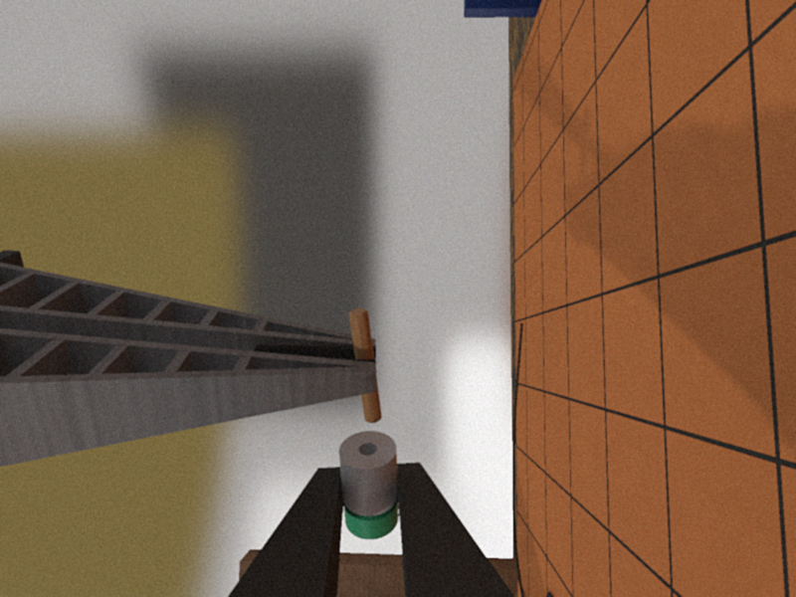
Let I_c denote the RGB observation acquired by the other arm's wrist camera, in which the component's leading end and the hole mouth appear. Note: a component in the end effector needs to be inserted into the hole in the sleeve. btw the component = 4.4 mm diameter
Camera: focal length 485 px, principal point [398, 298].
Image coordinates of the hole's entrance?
[367, 449]
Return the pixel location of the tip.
[373, 419]
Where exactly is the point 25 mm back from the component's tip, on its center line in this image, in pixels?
[360, 327]
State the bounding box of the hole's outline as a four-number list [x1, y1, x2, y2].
[358, 442, 377, 455]
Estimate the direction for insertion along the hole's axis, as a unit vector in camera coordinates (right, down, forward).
[0.02, 0.92, 0.38]
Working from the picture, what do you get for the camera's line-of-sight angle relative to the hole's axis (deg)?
50.6 degrees
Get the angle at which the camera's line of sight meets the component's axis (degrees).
54.7 degrees
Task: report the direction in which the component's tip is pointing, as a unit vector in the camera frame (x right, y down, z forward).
[0.10, 0.92, 0.37]
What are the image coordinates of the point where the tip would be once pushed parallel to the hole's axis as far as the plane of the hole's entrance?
[374, 442]
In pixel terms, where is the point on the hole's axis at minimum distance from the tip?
[366, 425]
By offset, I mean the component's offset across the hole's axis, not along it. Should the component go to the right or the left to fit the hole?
It should go to the left.
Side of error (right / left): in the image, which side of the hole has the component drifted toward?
Right
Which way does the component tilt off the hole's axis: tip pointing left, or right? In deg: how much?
Right, 4.2 degrees
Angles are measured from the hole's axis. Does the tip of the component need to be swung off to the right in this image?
No.
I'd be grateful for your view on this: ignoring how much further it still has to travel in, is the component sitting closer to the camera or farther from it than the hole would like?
farther
